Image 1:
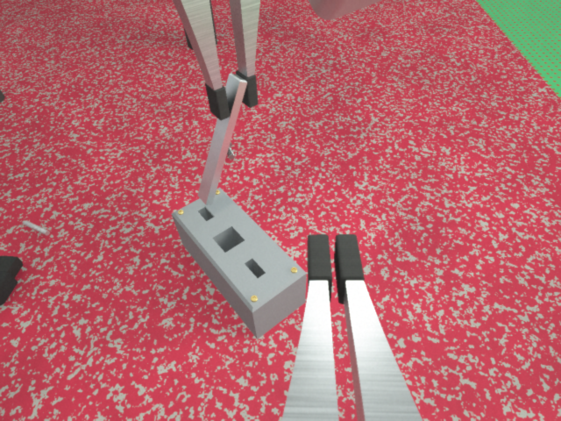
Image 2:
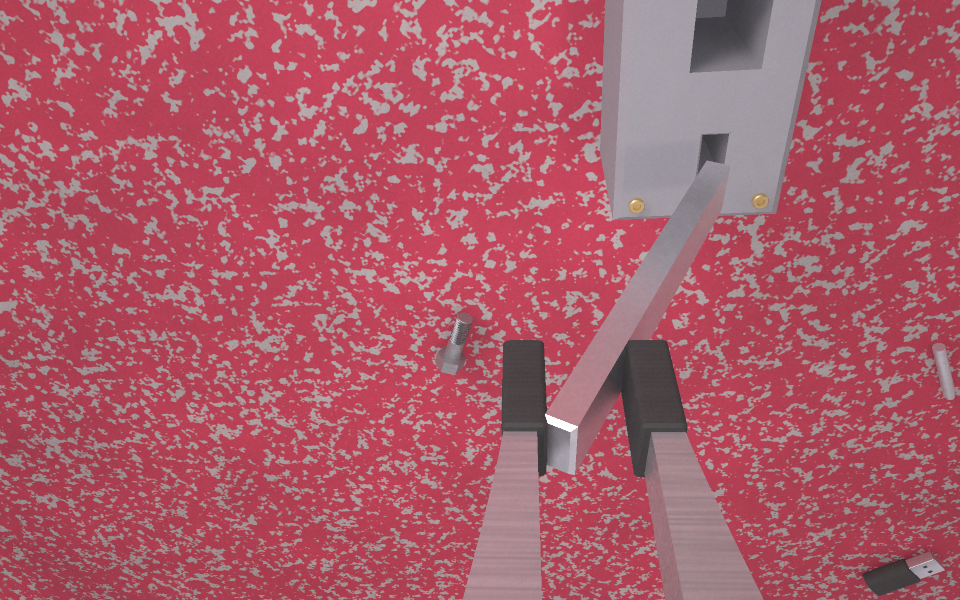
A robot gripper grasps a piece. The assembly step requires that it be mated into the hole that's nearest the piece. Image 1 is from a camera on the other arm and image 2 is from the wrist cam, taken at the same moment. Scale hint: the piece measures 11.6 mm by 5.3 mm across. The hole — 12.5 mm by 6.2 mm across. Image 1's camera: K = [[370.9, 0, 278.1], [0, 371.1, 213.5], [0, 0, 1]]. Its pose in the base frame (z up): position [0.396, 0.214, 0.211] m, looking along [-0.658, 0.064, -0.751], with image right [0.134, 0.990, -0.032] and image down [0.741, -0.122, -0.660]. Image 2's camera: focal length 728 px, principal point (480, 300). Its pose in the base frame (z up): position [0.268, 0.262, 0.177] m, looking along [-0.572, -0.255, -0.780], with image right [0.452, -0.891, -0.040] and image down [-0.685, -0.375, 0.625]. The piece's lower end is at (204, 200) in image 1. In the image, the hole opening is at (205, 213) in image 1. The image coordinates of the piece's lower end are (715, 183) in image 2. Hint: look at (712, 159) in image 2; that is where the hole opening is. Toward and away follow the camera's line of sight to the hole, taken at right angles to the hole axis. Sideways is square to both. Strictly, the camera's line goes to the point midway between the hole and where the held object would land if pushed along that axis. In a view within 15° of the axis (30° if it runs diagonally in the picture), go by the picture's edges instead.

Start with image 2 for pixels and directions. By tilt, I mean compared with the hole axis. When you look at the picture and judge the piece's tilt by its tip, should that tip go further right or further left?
The tip should go further left.
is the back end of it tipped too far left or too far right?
left
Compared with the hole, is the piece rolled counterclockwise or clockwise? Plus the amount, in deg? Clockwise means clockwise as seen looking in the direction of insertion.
1.8 deg clockwise
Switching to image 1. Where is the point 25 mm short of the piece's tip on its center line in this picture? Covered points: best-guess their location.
(213, 169)
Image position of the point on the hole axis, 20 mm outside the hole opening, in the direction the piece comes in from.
(200, 193)
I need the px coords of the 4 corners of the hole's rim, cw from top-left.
(197, 210), (204, 206), (213, 216), (206, 220)
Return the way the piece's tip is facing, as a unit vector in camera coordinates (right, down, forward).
[-0.32, 0.81, 0.48]
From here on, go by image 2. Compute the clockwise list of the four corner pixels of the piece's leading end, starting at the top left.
(710, 162), (727, 166), (719, 204), (703, 200)
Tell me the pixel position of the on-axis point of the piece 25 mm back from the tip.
(681, 240)
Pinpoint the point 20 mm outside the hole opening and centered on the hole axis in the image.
(731, 201)
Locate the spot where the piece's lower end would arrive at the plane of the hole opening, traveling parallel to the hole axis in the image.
(705, 159)
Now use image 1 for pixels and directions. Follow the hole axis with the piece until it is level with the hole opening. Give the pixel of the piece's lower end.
(207, 212)
